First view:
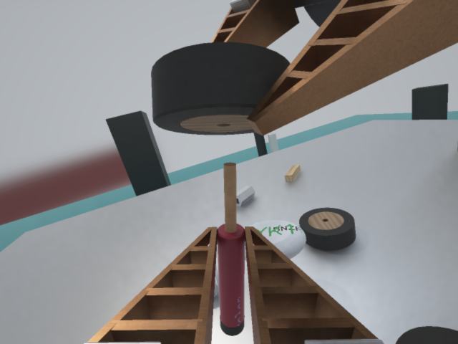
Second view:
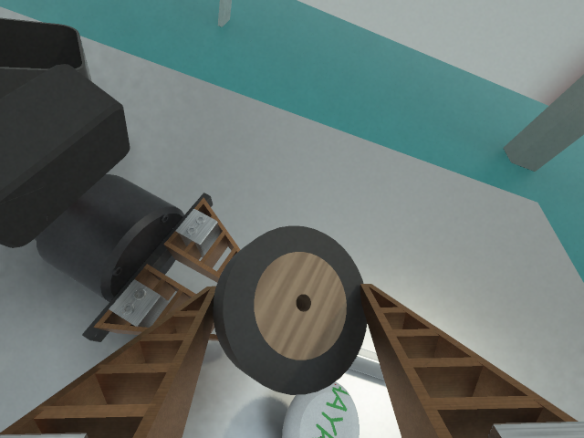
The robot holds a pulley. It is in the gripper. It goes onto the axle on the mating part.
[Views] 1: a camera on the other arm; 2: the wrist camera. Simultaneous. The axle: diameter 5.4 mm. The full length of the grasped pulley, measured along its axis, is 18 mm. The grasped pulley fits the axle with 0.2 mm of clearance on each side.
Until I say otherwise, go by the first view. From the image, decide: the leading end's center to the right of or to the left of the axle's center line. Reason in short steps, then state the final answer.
Leading end at (223, 125), axle at (229, 164)
Gap along the axis ≈ 16.0 mm
Pushed straight on, it lands at (224, 163)
Its miss has a component of 5.3 px to the left
Scale that way ≈ 2.39 px/mm
Offset = 5.3 / 2.39 = 2.2 mm
So: left

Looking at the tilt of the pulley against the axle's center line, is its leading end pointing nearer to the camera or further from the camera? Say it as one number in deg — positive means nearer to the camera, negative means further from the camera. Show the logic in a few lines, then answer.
If it were straight, the pulley would be seen about 83° from end-on
It's seen about 101° from end-on
Its back end leans 101 - 83 = 18° further from the camera, so its leading end points nearer to the camera
So: 18

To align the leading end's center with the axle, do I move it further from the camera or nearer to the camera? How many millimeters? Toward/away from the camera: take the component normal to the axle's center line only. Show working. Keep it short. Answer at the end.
Leading end at (223, 125), axle at (229, 164)
Gap along the axis ≈ 16.0 mm
Pushed straight on, it lands at (224, 163)
Its miss has a component of 0.5 px further from the camera
Scale that way ≈ 0.68 px/mm
Offset = 0.5 / 0.68 = 0.7 mm
So: 0.7 mm nearer

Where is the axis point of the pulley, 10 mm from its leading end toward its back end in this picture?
(222, 99)

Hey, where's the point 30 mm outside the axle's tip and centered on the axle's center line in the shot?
(228, 87)

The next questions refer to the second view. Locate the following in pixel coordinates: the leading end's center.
(282, 304)

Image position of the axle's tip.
(274, 314)

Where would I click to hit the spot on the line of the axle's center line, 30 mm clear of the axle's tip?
(283, 301)

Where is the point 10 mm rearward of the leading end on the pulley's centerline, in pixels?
(293, 303)

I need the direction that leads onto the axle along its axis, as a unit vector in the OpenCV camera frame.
[-0.16, 0.44, 0.88]

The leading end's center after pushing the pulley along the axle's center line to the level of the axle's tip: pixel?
(278, 310)

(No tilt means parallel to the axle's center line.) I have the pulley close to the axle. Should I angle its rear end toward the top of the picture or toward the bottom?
Top

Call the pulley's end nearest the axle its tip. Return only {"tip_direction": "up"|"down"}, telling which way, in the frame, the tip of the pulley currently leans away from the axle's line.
{"tip_direction": "up"}

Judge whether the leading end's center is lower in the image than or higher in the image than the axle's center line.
higher

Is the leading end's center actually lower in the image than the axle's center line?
no
